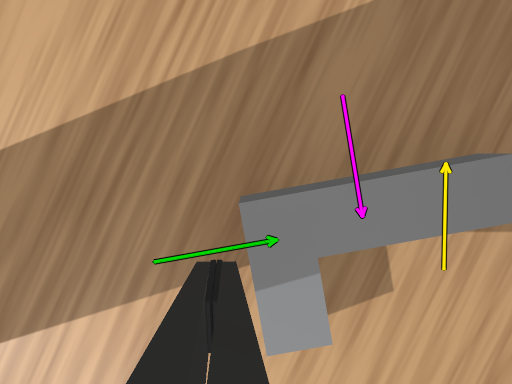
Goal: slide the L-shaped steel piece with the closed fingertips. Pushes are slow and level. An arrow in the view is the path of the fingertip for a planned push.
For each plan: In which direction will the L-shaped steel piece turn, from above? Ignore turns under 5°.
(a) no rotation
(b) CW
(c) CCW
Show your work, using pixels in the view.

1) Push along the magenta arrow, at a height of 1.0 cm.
Center of mass: [351, 229]
Path: [342, 96] to [362, 216]
Looking along the push, its line passes 0.5 cm left of the center of mass.
Pushing on the left turns it clockwise.
Answer: b
